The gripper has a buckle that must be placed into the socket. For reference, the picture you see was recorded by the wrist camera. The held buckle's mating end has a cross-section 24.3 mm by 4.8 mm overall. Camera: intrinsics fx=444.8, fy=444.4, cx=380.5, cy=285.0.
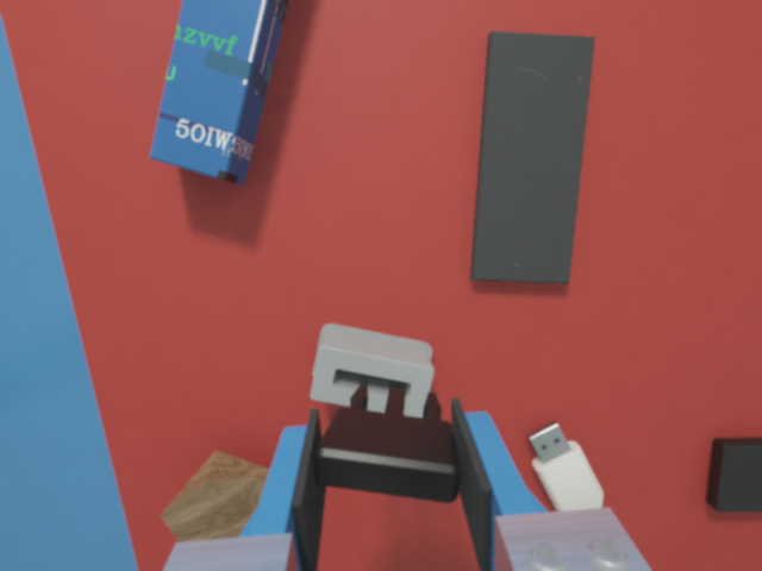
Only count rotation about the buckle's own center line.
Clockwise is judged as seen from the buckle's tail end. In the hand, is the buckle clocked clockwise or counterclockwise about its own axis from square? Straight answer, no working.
clockwise
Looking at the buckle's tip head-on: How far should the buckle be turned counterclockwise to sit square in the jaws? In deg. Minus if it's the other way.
-10
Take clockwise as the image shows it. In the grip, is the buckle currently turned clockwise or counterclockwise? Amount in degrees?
10 degrees clockwise
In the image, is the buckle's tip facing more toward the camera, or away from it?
away
